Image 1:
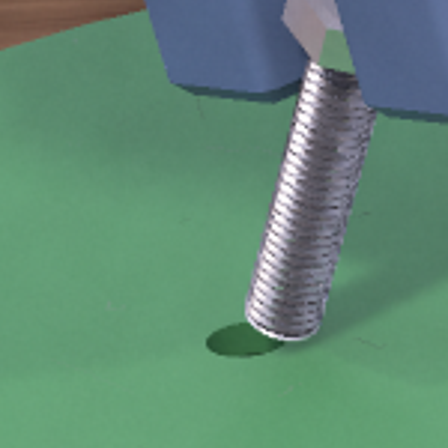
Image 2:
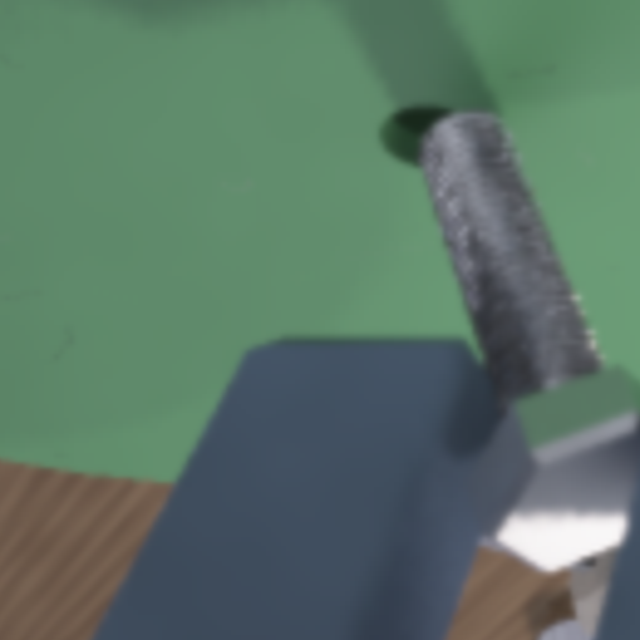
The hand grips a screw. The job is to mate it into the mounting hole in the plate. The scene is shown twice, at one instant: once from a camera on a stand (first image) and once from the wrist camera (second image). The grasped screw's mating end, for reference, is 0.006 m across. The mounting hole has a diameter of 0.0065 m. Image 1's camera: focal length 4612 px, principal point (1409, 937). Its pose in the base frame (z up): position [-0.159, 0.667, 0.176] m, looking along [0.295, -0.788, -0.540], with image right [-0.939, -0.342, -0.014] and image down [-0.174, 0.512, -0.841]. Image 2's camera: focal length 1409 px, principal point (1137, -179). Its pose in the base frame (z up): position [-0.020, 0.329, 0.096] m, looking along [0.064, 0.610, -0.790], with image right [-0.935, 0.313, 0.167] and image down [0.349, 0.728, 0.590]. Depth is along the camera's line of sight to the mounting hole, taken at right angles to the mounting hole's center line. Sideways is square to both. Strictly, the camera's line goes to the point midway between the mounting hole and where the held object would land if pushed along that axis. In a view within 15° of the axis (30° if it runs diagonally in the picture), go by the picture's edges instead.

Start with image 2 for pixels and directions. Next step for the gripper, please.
Tilt the screw's rear end 19.5 deg left and 15.4 deg away from the camera, pivoting on its tip. Shift the screw 2.2 mm left and 2.4 mm away from the camera. Then slide it straight in.
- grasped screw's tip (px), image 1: (281, 318)
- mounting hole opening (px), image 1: (248, 339)
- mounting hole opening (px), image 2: (430, 137)
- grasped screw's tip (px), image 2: (464, 144)
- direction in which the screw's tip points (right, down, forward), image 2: [-0.55, -0.43, 0.71]
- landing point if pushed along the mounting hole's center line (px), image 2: (470, 120)
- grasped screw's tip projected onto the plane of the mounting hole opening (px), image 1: (285, 343)

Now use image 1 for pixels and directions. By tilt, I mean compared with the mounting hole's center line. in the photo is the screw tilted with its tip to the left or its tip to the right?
left
